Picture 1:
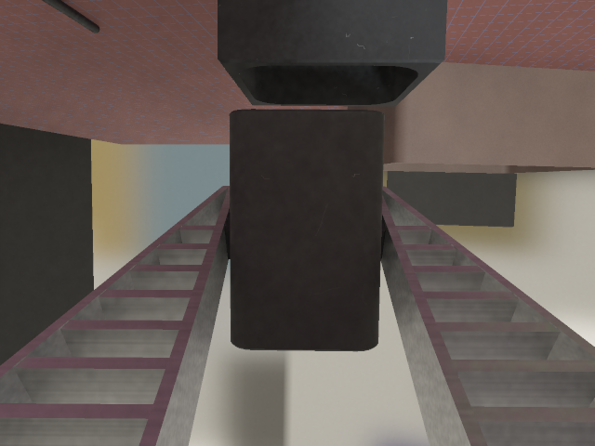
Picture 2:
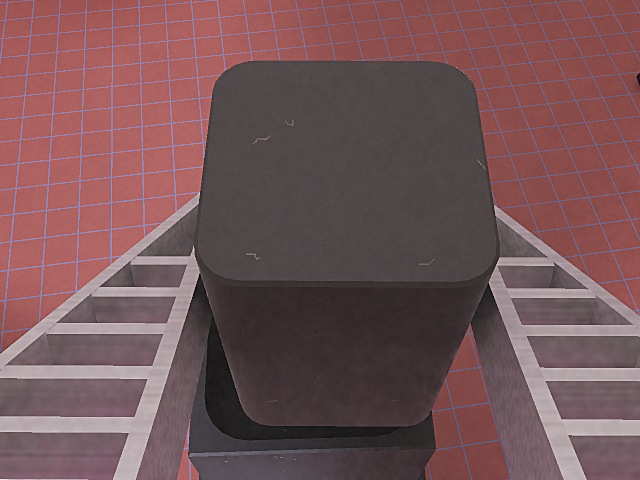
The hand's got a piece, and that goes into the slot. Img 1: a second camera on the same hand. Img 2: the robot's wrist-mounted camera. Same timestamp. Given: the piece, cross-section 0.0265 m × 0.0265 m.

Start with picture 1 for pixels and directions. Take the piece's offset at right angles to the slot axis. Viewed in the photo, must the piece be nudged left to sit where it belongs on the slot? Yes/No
No

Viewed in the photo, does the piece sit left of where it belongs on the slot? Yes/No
Yes

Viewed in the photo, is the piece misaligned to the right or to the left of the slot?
Left

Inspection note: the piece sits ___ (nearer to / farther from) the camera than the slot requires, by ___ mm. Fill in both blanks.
Nearer to, 3 mm
